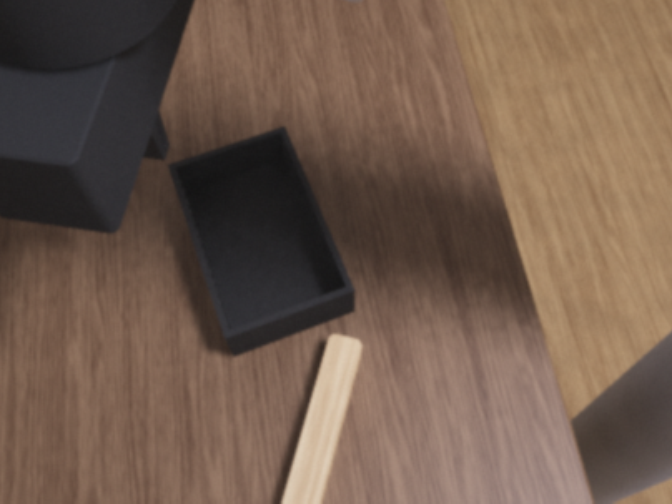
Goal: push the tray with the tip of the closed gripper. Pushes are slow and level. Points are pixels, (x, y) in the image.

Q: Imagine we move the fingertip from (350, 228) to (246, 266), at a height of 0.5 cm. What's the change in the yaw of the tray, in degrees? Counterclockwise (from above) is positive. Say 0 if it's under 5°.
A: -32
